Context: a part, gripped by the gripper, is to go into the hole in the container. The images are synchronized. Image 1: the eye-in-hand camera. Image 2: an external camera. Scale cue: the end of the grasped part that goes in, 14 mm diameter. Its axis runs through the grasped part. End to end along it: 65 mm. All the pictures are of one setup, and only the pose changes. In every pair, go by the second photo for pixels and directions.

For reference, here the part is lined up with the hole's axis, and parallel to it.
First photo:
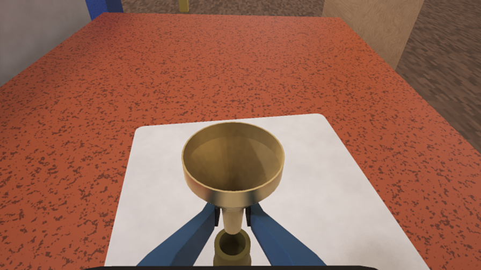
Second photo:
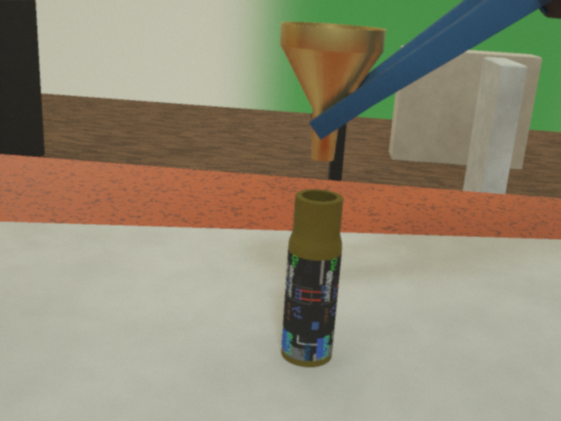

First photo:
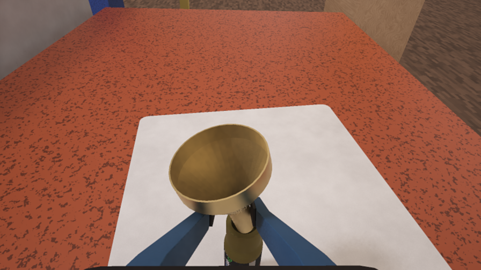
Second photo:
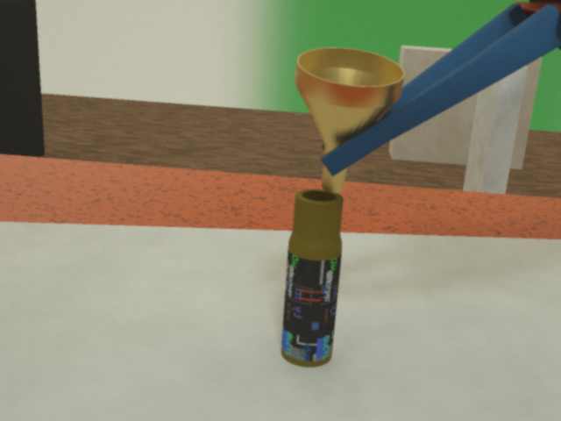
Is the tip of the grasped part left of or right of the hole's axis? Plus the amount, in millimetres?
right, 6.2 mm

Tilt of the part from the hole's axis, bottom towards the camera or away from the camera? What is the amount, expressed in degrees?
away, 13.8 degrees

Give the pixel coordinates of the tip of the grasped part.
[332, 187]

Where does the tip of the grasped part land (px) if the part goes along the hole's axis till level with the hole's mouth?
[331, 196]

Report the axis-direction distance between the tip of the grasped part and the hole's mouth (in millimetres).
5.3 mm

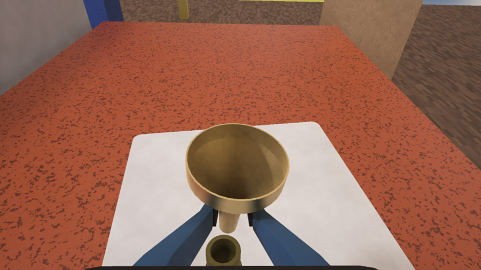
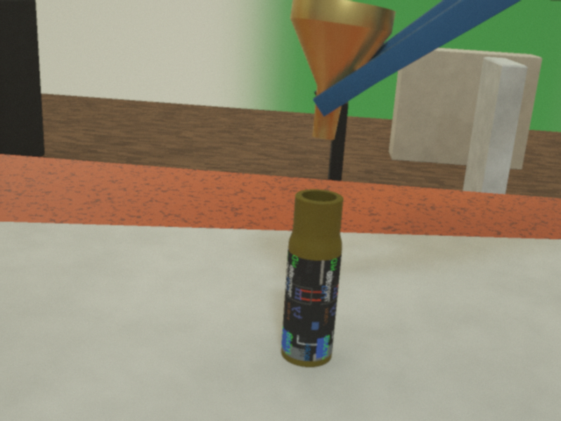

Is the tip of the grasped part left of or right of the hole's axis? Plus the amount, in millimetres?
left, 0.5 mm

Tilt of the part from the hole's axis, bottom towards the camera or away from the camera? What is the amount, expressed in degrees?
towards, 4.9 degrees

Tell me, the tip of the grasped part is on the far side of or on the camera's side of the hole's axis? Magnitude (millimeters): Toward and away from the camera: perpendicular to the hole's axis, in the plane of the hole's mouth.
far side, 3.4 mm

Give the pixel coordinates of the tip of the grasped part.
[323, 137]

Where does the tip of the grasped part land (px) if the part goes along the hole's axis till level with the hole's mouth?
[318, 194]

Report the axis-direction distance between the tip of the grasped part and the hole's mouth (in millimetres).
30.0 mm

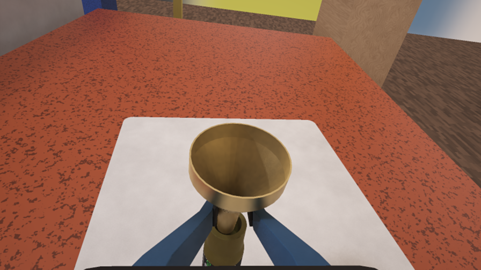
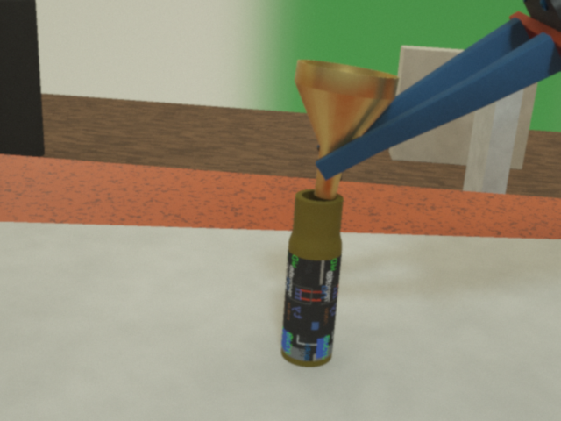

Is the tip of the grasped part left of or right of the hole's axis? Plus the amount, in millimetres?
right, 2.9 mm

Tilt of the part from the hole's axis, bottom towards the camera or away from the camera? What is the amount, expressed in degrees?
towards, 1.7 degrees

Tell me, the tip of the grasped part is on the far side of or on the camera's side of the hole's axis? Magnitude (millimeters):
camera's side, 1.4 mm

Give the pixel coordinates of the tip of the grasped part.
[324, 195]

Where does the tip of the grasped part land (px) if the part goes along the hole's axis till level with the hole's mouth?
[324, 197]

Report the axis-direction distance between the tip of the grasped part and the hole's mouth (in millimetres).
0.7 mm
